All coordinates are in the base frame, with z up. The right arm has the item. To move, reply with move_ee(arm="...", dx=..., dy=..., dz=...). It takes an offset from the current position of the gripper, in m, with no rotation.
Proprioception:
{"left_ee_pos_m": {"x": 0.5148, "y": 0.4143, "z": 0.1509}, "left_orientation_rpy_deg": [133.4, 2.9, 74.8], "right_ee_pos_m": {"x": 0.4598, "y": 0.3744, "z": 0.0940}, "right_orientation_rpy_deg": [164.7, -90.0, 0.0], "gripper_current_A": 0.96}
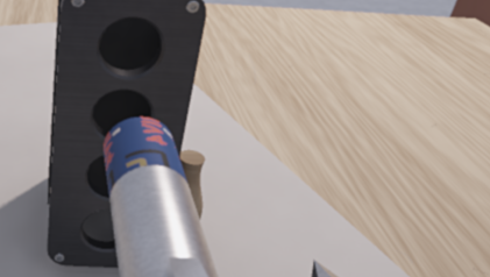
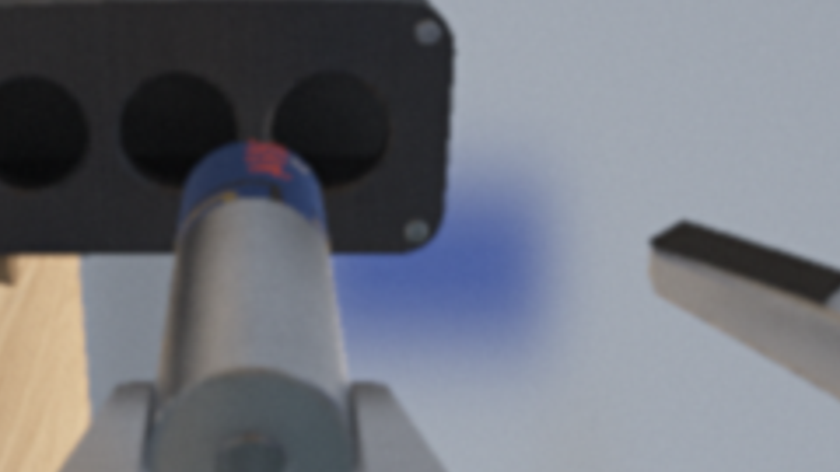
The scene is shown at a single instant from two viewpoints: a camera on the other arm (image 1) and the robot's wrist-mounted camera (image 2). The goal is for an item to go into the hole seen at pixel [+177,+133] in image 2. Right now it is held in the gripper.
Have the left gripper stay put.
move_ee(arm="left", dx=0.0000, dy=0.0000, dz=0.0000)
